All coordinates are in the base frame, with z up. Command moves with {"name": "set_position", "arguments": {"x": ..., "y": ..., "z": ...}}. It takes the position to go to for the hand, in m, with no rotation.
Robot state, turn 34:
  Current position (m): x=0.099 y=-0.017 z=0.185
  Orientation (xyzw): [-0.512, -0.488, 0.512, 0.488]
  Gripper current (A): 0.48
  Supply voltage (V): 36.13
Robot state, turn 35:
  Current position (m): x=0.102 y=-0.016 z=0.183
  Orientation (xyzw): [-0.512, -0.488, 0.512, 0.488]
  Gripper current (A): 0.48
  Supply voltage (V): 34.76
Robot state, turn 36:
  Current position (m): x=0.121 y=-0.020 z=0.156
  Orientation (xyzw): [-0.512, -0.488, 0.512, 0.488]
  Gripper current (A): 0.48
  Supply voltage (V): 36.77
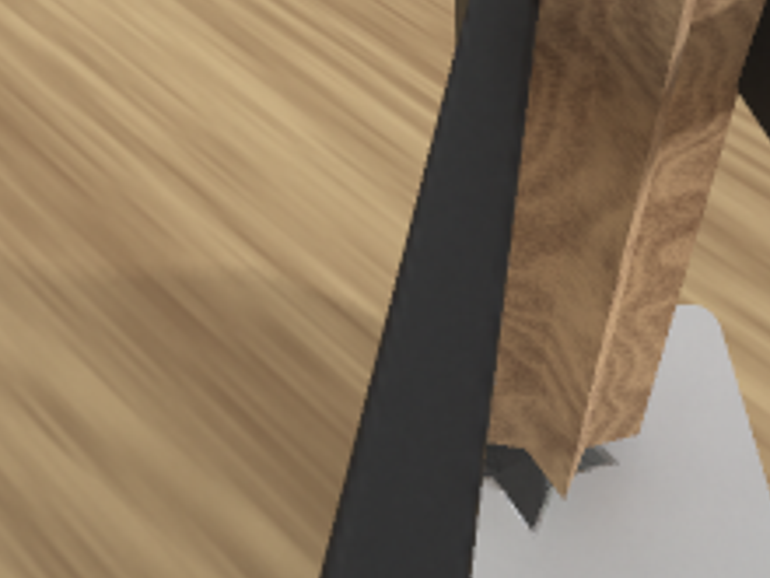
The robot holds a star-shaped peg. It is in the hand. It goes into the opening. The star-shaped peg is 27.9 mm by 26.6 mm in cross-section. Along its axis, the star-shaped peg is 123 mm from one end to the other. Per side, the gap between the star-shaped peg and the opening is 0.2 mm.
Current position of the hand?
x=0.121 y=-0.020 z=0.156
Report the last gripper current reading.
0.48 A
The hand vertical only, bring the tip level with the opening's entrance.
{"name": "set_position", "arguments": {"x": 0.121, "y": -0.020, "z": 0.152}}
